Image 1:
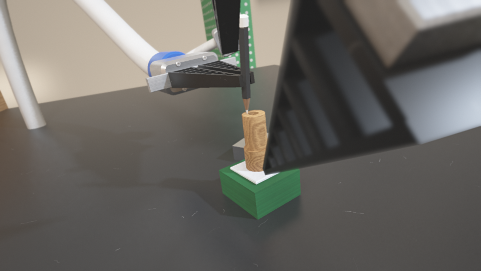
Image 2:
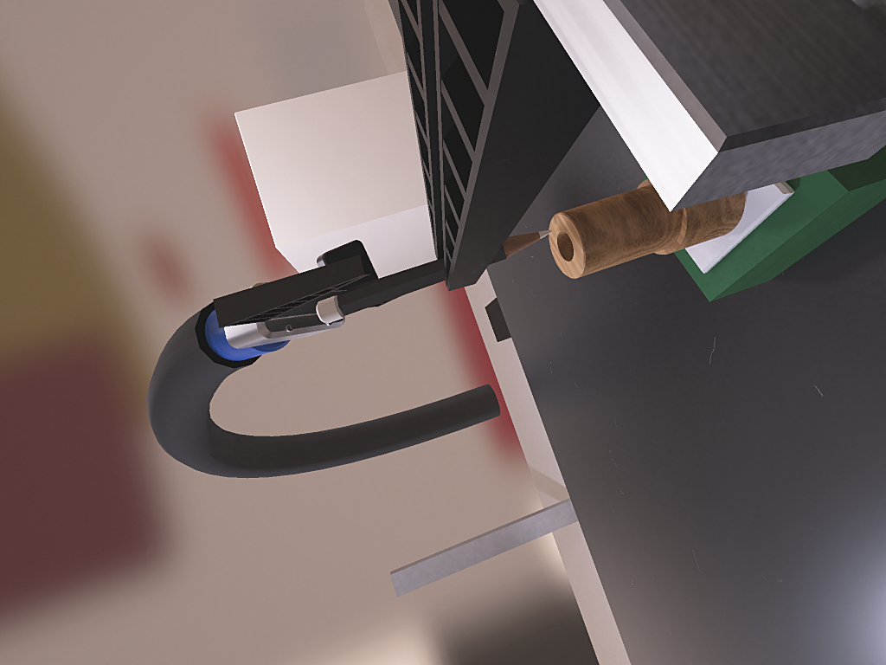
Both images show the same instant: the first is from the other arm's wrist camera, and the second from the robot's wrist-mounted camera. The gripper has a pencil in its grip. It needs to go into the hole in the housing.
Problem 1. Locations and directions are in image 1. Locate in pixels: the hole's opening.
[253, 113]
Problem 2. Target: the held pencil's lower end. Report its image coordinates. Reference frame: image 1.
[247, 113]
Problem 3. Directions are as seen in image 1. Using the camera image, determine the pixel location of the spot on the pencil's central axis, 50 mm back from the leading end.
[244, 61]
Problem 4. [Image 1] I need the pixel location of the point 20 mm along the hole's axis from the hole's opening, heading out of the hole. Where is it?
[251, 92]
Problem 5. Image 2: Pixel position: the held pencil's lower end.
[551, 231]
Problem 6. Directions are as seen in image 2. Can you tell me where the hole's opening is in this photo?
[565, 246]
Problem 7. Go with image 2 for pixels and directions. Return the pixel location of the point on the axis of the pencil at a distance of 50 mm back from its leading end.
[412, 280]
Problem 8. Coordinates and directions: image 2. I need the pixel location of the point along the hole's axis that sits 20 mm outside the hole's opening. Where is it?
[509, 264]
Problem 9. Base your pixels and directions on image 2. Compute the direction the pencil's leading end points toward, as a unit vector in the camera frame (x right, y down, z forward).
[0.94, -0.32, -0.12]
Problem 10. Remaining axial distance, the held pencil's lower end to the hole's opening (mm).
1.7 mm
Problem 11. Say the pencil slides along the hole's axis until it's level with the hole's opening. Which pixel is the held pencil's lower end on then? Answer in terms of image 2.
[555, 229]
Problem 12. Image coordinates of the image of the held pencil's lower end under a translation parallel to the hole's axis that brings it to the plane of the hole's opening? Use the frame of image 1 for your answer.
[247, 115]
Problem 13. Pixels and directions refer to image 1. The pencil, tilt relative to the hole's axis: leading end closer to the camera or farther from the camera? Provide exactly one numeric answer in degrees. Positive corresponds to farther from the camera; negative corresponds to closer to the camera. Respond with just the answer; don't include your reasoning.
14.2
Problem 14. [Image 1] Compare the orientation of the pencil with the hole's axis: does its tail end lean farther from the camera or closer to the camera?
Closer
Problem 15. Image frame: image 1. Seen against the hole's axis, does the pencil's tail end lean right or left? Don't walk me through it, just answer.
Right
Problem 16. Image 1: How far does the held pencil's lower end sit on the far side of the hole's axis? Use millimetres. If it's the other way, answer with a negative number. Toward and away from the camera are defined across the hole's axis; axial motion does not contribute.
-3.7
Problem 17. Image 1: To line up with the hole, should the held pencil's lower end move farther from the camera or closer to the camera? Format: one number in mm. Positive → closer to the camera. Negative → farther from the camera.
-3.7
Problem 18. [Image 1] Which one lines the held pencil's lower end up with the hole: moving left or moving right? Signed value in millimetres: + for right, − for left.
5.9
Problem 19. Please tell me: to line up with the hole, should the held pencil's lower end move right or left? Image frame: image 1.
Right
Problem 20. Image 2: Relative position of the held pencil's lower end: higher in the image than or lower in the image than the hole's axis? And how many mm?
Higher, 6.3 mm
